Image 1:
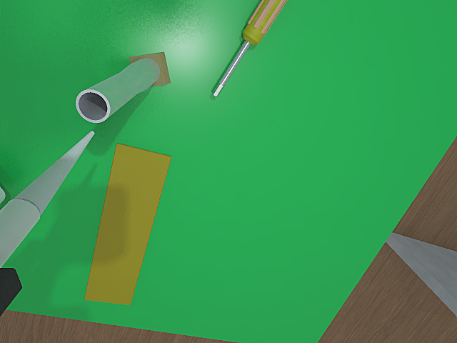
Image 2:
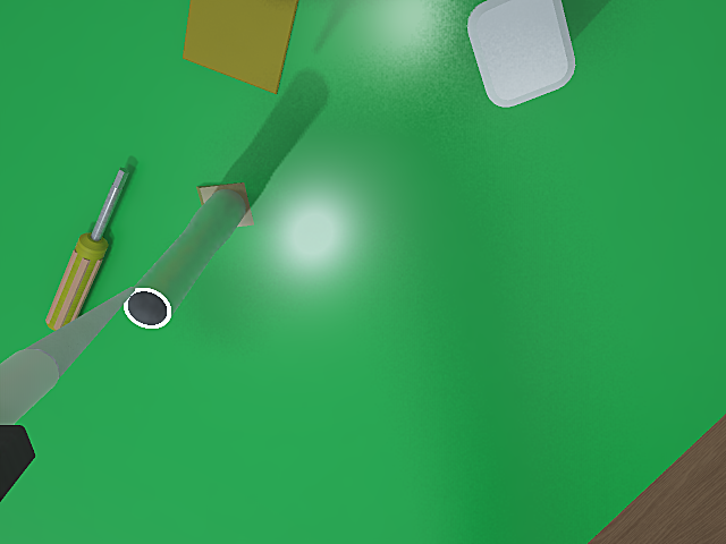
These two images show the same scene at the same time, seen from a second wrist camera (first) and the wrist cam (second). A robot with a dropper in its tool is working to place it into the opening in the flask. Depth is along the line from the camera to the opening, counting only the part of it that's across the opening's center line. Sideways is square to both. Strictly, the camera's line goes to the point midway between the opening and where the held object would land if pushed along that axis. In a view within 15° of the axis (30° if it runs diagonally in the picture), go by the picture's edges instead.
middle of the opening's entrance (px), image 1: (93, 106)
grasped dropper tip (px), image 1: (92, 133)
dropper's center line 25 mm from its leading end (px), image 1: (65, 163)
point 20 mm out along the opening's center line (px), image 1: (73, 119)
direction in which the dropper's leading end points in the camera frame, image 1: [0.06, -0.57, 0.82]
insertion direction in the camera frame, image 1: [0.00, -0.44, 0.90]
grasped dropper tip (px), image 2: (132, 289)
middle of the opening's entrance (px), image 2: (147, 308)
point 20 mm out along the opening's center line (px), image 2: (120, 342)
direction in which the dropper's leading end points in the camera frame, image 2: [-0.06, -0.29, 0.95]
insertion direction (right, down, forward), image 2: [0.00, -0.44, 0.90]
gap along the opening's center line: 6.4 mm
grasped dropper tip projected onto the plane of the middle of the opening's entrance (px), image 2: (140, 280)
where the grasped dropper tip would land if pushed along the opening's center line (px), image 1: (97, 128)
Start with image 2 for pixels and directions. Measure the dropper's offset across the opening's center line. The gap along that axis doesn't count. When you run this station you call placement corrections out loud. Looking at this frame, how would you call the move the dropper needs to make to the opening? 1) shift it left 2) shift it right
2
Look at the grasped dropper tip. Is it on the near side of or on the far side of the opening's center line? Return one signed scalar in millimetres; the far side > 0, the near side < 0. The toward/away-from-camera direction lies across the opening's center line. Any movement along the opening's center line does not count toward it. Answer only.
-7.5
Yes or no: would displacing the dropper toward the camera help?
No
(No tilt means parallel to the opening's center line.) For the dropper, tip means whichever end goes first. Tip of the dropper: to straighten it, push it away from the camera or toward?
Toward
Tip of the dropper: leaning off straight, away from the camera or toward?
Away
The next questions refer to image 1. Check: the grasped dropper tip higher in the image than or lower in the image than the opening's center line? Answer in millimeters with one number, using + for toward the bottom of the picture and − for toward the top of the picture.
10.4
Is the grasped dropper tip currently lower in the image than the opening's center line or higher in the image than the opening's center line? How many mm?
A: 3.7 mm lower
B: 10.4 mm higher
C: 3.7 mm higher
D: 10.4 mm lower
D
